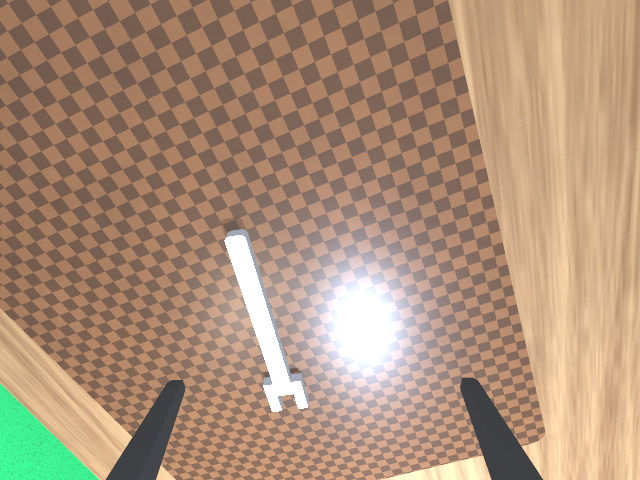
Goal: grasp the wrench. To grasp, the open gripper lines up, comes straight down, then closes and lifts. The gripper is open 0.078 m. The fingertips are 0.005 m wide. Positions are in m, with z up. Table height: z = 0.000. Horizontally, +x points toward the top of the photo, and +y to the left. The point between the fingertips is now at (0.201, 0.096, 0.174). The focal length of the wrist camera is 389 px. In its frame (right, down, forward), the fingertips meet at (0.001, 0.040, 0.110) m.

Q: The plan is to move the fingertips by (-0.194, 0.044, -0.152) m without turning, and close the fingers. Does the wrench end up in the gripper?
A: No.
